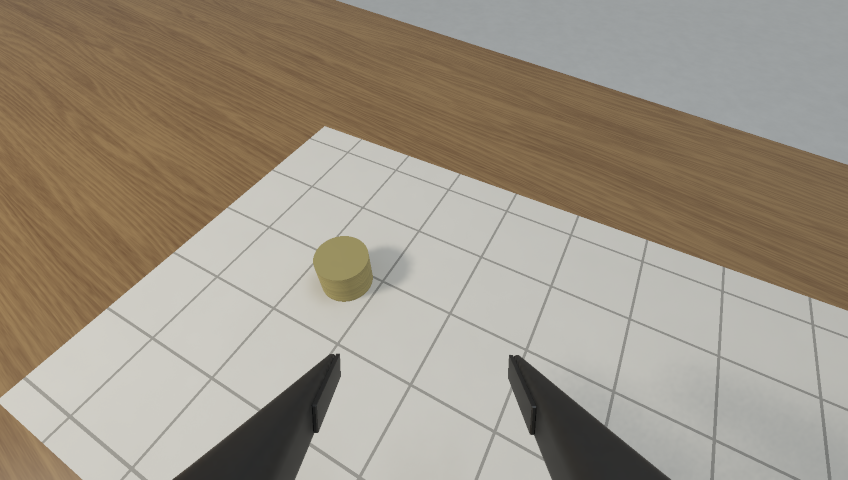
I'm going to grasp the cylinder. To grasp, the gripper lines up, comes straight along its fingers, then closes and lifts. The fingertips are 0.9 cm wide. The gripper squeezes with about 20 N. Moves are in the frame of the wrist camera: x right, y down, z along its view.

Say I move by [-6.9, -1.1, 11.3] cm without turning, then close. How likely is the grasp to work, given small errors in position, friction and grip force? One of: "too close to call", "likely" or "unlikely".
unlikely

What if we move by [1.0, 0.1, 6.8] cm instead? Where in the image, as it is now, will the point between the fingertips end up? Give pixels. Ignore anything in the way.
[443, 325]

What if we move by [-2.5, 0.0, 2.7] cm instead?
[366, 344]
